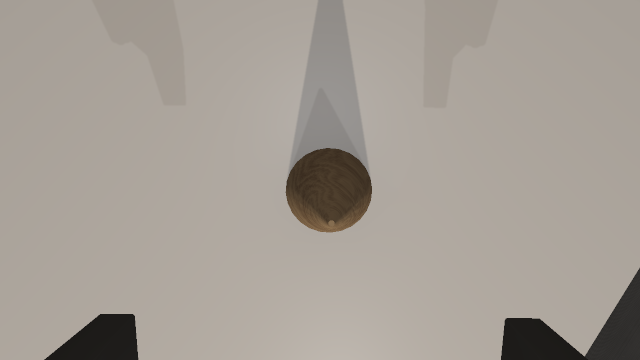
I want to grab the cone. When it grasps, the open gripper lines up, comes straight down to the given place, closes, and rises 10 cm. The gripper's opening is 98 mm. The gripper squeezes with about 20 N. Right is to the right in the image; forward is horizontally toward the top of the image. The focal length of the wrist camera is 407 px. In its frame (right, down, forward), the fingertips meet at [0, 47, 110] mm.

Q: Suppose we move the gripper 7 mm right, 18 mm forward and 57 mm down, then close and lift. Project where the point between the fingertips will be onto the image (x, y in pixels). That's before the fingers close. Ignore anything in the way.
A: [336, 229]

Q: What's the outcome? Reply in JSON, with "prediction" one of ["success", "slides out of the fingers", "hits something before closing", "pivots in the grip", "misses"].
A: {"prediction": "success"}

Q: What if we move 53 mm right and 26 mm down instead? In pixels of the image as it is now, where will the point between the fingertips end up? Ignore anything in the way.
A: [478, 308]

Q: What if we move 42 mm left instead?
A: [165, 355]
